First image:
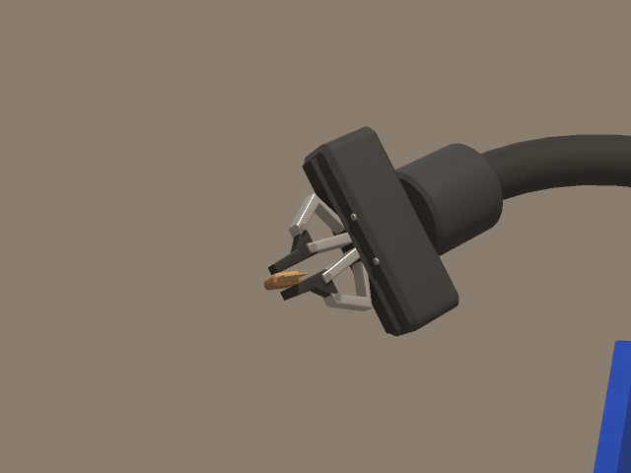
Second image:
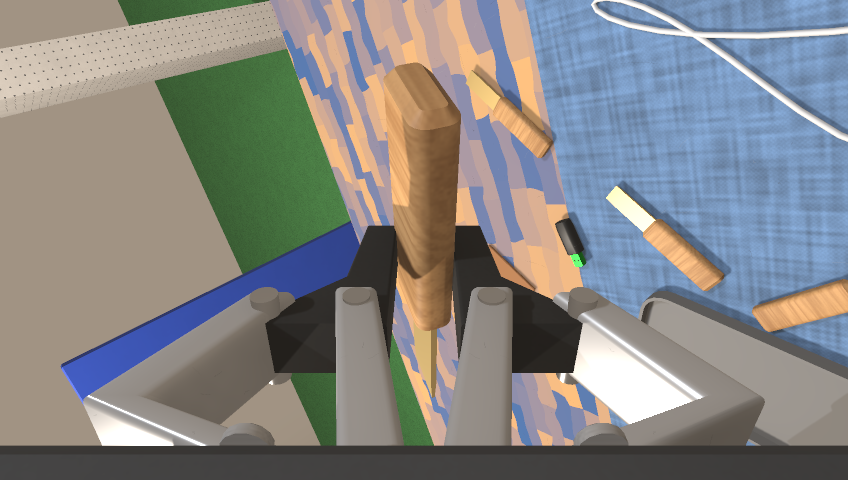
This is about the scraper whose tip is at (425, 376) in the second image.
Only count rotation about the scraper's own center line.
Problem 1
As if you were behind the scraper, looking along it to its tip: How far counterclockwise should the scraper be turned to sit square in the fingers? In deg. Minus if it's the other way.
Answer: -19
